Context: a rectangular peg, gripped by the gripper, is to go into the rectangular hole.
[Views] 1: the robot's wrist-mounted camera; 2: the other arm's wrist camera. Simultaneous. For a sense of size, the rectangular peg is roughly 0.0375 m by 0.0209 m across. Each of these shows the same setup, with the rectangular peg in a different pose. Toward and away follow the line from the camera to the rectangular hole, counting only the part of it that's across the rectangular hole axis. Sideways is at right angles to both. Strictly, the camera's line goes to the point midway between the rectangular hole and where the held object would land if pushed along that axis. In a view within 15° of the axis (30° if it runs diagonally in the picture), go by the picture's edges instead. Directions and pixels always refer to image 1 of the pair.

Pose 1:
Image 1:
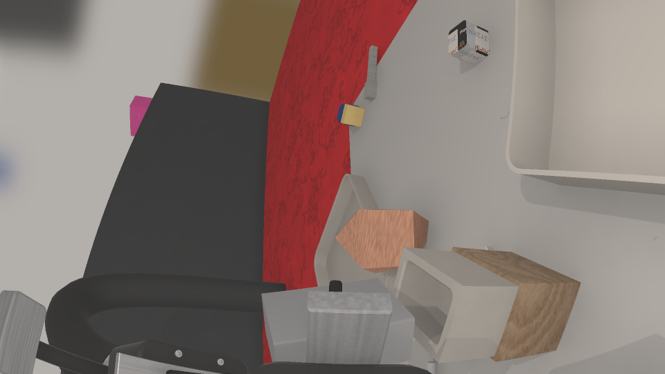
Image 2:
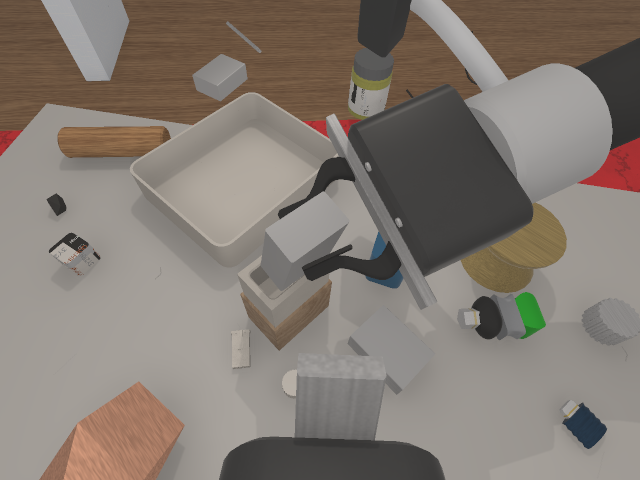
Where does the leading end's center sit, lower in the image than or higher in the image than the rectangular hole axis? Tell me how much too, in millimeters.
7.4 mm lower
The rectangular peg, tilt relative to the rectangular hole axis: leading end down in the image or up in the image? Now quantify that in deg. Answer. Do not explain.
12° up
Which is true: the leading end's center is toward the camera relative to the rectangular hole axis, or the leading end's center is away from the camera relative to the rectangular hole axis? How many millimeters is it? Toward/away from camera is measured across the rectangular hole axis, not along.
0.1 mm toward
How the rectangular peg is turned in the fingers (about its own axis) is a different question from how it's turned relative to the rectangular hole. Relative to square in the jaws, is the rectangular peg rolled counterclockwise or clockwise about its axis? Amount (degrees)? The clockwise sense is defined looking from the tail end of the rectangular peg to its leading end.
15° counterclockwise
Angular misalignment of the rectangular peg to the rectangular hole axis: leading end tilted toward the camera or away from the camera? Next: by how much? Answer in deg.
6° toward
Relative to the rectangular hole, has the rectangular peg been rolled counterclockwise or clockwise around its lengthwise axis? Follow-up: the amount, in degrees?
3° clockwise
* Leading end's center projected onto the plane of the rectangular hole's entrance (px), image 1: (419, 316)
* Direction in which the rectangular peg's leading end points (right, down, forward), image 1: [0.96, -0.07, 0.27]
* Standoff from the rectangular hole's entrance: 13.5 mm

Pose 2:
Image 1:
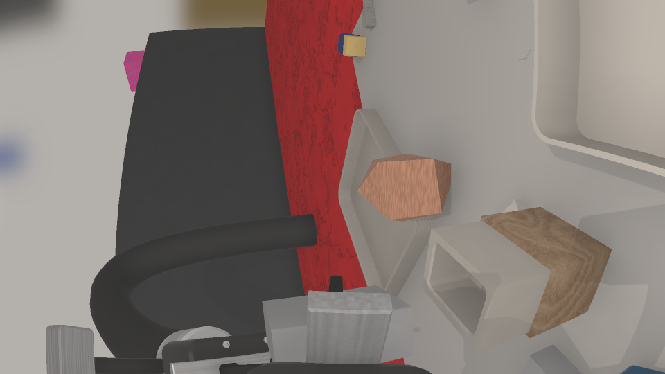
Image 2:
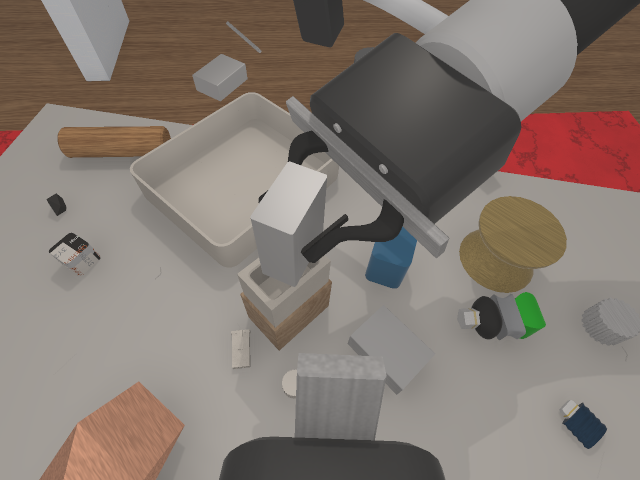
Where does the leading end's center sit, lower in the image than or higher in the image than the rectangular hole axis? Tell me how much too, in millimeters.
7.0 mm lower
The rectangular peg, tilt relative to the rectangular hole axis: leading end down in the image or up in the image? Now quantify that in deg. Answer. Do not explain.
0°
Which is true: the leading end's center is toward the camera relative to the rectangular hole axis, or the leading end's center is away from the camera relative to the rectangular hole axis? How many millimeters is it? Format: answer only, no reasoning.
5.9 mm away
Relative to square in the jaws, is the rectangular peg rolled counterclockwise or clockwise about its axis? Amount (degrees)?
28° counterclockwise
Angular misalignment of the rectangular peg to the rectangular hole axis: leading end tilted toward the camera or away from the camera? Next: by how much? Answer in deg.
0°
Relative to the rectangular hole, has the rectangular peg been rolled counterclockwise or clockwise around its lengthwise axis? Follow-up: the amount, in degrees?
22° counterclockwise
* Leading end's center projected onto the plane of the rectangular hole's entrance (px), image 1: (449, 304)
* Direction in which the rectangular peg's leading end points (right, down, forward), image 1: [0.96, -0.07, 0.26]
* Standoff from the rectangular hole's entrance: 28.6 mm

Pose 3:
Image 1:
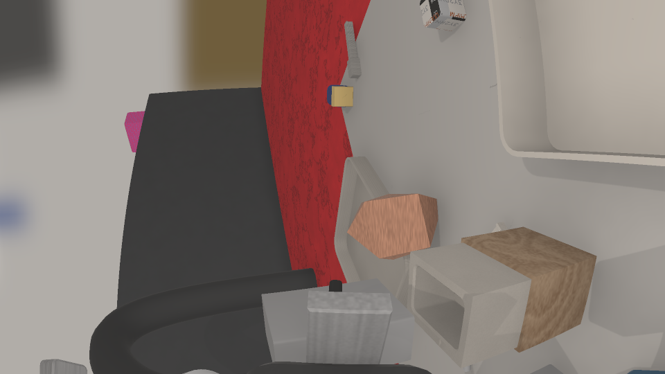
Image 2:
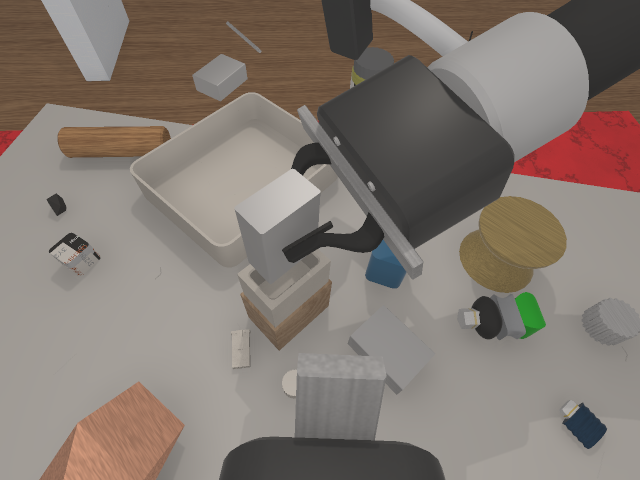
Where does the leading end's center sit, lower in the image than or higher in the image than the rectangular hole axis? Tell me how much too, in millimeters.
0.5 mm lower
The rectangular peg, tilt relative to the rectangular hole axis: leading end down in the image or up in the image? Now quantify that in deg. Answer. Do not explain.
0°
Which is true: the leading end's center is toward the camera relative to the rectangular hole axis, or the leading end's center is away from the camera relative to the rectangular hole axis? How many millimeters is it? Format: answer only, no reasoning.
1.4 mm away
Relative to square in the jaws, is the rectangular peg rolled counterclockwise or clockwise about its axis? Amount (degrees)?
16° counterclockwise
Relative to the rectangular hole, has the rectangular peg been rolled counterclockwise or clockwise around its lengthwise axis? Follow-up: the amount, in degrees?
0°
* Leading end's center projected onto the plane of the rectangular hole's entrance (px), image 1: (433, 307)
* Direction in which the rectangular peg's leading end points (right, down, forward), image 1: [0.96, -0.07, 0.27]
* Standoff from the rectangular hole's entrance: 19.8 mm

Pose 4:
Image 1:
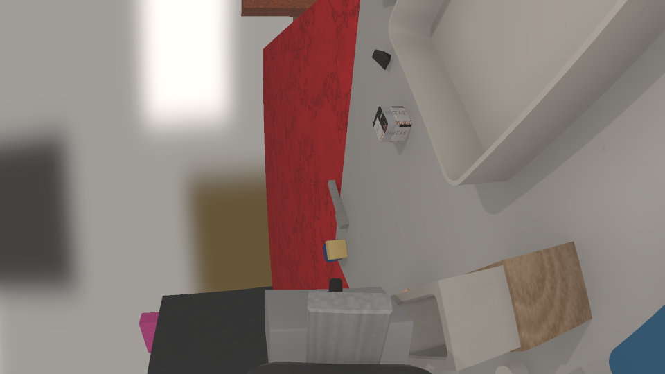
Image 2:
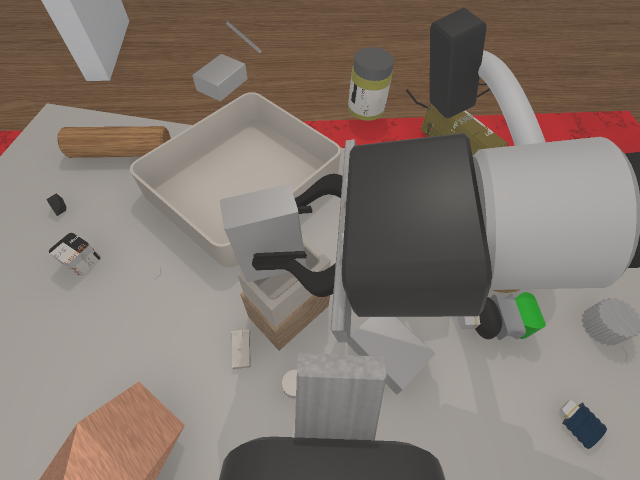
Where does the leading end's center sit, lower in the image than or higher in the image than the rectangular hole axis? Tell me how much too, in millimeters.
4.4 mm higher
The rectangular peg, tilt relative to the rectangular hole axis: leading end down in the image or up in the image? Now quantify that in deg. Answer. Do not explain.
7° down
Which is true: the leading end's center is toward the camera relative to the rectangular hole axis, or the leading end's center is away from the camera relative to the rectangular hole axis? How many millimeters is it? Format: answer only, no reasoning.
4.6 mm away
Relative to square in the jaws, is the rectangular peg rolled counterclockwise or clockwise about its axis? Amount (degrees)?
21° counterclockwise
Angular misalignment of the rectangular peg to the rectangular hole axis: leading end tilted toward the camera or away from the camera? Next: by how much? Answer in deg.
0°
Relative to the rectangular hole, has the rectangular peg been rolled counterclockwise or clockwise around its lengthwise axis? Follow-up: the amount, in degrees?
29° clockwise
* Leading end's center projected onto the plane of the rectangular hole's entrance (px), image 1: (410, 320)
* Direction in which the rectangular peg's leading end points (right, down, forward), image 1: [0.98, 0.03, 0.22]
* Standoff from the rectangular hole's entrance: 8.4 mm

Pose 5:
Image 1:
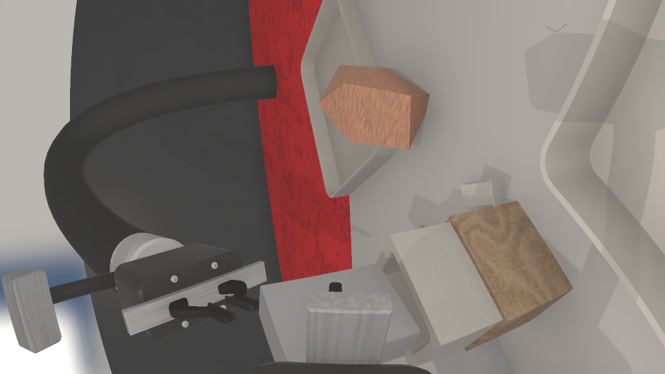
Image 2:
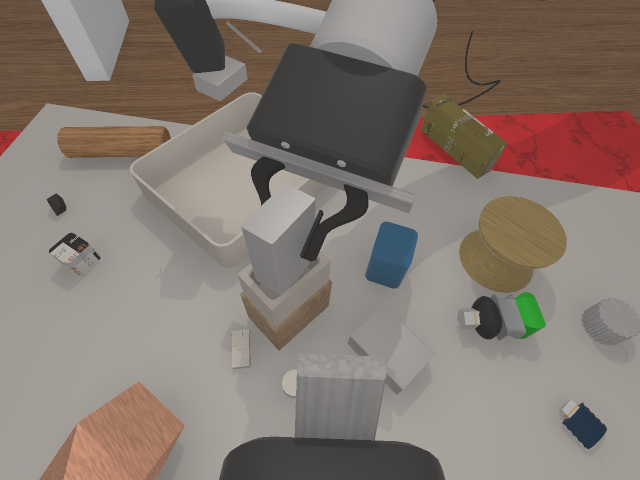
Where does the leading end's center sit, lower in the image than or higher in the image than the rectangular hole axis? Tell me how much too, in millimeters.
0.7 mm lower
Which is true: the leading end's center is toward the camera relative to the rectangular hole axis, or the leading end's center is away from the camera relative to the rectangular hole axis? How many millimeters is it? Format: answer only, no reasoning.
2.3 mm away
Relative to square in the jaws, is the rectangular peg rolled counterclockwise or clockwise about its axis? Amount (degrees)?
11° clockwise
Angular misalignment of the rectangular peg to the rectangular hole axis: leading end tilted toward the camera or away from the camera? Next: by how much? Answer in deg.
6° away
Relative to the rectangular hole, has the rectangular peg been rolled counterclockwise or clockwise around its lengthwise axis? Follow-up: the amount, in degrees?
11° counterclockwise
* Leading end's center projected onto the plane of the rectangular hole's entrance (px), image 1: (399, 307)
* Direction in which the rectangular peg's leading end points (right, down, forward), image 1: [0.91, -0.09, 0.40]
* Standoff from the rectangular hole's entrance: 4.1 mm
